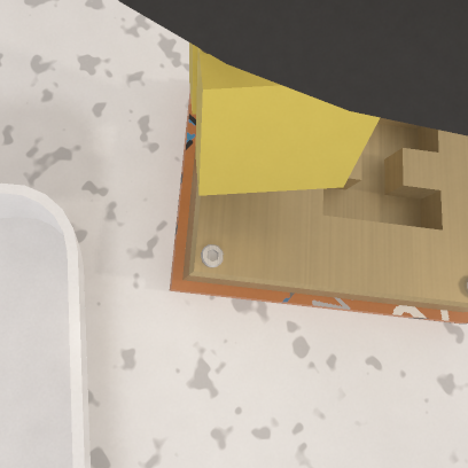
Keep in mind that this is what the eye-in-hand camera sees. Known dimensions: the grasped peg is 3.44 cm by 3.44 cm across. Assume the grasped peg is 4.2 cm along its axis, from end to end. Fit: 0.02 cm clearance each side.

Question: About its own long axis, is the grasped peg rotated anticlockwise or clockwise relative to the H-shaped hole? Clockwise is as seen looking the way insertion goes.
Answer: Anticlockwise

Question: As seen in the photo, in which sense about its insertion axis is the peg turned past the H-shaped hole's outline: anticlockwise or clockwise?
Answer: anticlockwise

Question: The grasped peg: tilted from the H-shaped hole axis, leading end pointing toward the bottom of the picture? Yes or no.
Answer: Yes

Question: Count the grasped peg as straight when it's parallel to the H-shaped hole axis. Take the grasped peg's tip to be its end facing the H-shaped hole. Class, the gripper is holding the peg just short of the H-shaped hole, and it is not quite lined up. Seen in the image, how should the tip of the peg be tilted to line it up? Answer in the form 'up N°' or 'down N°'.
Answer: up 12°

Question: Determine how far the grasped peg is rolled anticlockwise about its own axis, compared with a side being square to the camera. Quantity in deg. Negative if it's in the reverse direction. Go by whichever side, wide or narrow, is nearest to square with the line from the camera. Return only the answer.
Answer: +17

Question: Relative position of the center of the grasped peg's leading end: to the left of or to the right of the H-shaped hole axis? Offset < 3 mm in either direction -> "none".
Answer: Left

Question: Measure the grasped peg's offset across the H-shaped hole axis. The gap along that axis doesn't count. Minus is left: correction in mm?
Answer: 40 mm

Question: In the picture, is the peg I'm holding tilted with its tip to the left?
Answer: No

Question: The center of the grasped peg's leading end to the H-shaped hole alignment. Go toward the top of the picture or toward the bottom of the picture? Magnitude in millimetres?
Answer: Down, 2 mm

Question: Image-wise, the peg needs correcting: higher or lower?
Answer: Lower

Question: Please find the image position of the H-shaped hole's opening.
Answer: [382, 163]

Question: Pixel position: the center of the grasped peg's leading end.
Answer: [261, 130]

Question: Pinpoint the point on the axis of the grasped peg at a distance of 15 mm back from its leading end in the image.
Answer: [269, 95]

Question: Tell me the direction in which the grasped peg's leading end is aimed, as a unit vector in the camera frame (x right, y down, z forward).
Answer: [0.02, 0.50, 0.87]

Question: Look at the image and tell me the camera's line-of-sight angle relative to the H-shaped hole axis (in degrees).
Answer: 31 degrees

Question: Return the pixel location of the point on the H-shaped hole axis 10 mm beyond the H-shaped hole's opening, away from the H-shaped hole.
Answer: [398, 153]

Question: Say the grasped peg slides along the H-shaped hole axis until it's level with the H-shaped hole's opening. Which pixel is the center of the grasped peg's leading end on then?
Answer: [245, 152]

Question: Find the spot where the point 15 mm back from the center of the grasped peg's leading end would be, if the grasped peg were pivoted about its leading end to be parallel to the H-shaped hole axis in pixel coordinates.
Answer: [278, 107]
